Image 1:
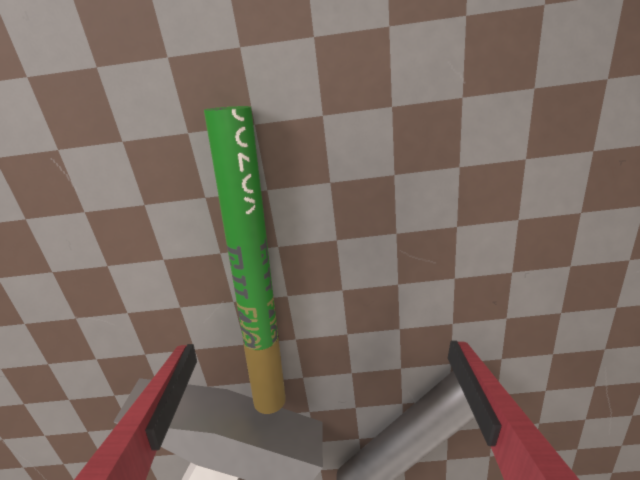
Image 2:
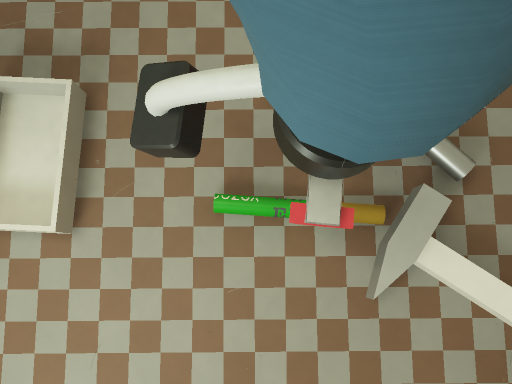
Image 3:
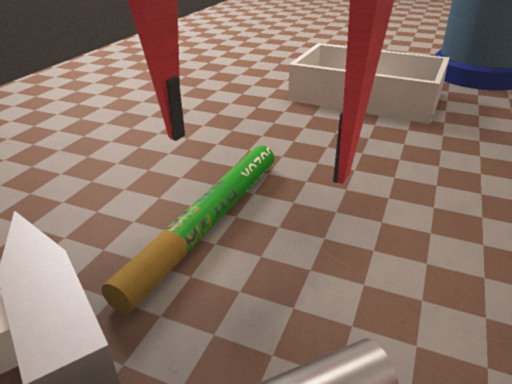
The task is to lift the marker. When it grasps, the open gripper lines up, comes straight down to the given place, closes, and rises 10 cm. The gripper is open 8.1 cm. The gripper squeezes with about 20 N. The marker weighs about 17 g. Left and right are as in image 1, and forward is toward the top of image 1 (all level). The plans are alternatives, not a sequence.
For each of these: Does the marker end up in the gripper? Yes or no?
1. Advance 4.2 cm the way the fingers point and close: Yes
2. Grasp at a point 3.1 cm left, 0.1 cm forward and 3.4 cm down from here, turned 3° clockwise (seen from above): No
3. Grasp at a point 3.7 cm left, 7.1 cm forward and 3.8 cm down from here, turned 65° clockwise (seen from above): No
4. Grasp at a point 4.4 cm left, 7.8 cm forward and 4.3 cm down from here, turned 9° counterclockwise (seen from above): No
